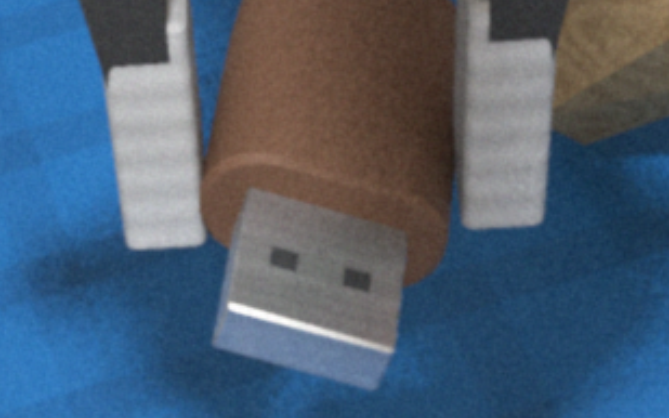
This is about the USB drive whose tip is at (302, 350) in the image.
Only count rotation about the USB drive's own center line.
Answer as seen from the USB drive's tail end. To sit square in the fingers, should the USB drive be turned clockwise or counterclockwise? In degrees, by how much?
18.1° clockwise
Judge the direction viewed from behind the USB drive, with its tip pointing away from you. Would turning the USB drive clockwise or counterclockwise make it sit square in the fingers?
Clockwise
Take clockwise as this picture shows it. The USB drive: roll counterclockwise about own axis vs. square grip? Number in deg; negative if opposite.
-18.1
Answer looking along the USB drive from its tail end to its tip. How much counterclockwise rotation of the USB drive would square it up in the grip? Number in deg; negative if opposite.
-18.1
